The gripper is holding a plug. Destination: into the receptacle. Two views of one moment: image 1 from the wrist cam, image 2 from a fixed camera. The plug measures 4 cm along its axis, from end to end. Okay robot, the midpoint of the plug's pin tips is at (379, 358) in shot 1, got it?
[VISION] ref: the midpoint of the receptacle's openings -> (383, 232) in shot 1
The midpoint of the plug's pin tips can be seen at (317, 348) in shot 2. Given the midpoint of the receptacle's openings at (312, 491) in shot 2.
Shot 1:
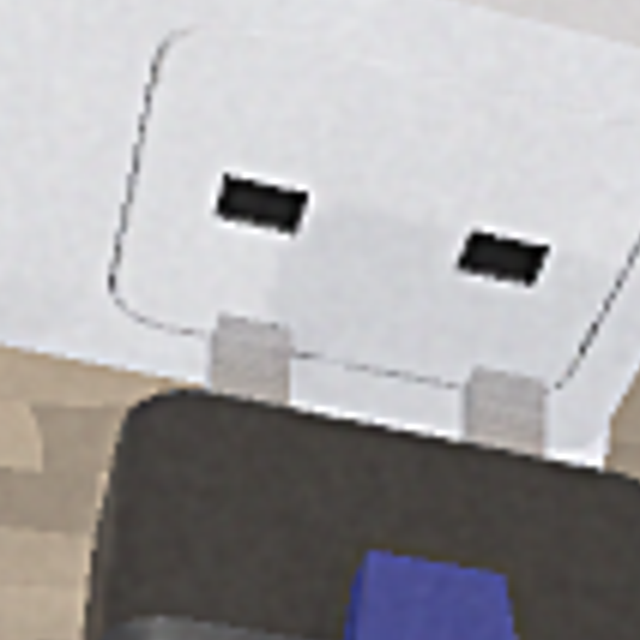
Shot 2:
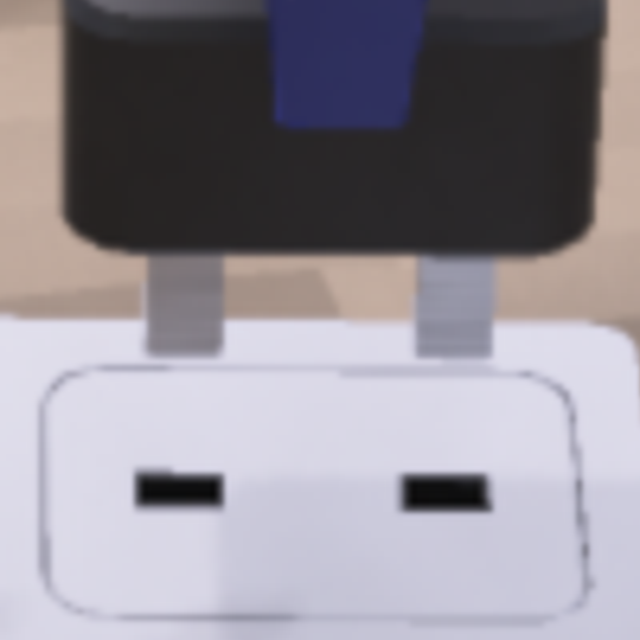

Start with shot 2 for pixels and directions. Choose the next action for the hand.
It's lined up and straight, so push it straight in.
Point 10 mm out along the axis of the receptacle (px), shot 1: (380, 317)
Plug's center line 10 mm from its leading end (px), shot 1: (375, 450)
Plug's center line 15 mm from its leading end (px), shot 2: (323, 196)
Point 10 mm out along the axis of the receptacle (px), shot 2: (316, 393)
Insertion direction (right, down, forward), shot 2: [0.01, 0.82, 0.58]
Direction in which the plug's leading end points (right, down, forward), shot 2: [0.01, 0.82, 0.58]
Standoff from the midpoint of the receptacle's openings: 14.6 mm
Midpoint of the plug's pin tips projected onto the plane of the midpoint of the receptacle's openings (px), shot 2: (311, 492)
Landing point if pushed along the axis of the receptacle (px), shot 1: (382, 232)
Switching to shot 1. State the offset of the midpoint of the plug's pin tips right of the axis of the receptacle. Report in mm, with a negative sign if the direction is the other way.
-0.1
